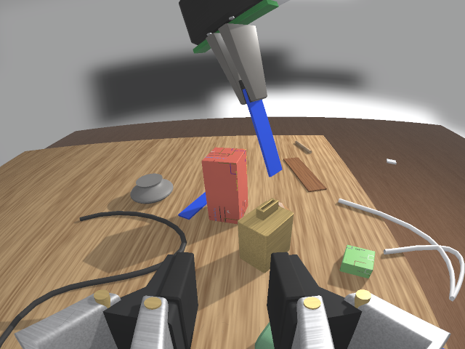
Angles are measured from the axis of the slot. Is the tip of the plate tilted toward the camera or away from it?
toward

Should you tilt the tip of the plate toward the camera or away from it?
away

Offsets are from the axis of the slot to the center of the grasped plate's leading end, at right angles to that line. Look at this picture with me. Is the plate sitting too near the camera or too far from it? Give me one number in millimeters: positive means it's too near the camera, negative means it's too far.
-15.2 mm

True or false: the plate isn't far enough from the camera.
False

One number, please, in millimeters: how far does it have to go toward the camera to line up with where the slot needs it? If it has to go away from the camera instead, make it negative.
+15.2 mm

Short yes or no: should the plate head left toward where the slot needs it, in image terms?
Yes

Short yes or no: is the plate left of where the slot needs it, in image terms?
No

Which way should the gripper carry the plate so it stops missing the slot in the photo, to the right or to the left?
It should carry it to the left.

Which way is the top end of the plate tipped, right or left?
It's tipped left.

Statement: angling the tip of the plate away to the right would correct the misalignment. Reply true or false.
false
